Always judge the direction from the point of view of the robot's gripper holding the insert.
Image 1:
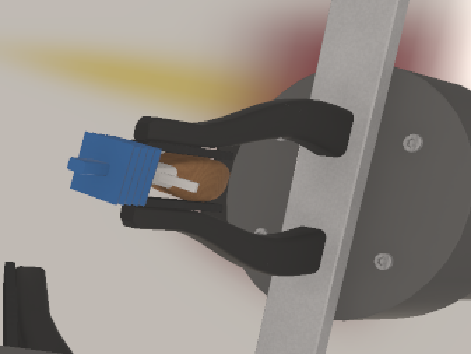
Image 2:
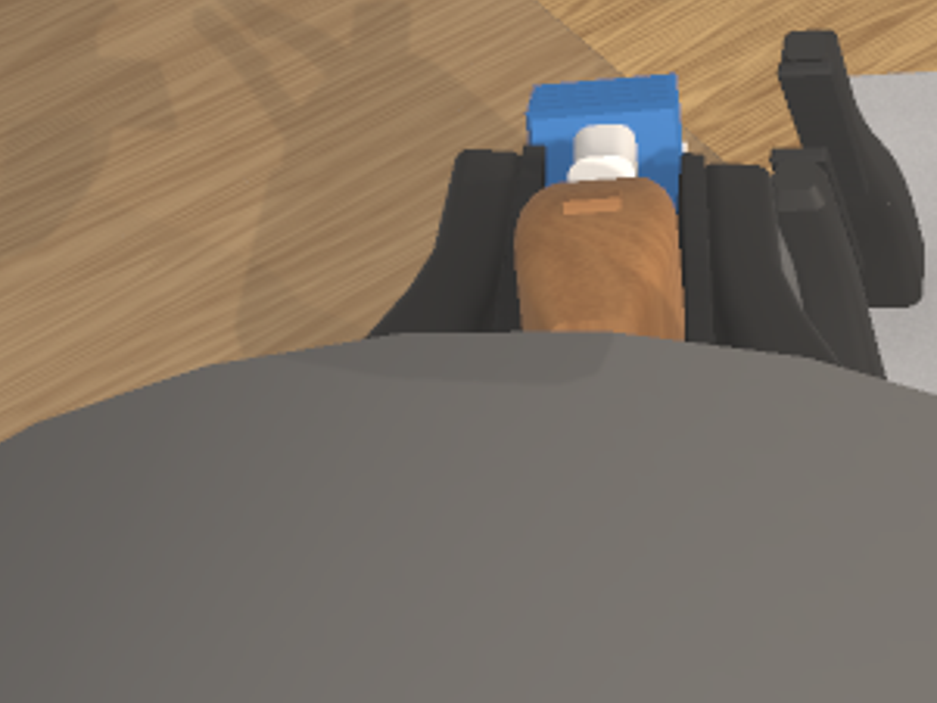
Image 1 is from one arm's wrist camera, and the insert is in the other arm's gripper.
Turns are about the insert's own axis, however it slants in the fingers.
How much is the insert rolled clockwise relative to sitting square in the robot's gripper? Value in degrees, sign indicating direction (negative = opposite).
-8
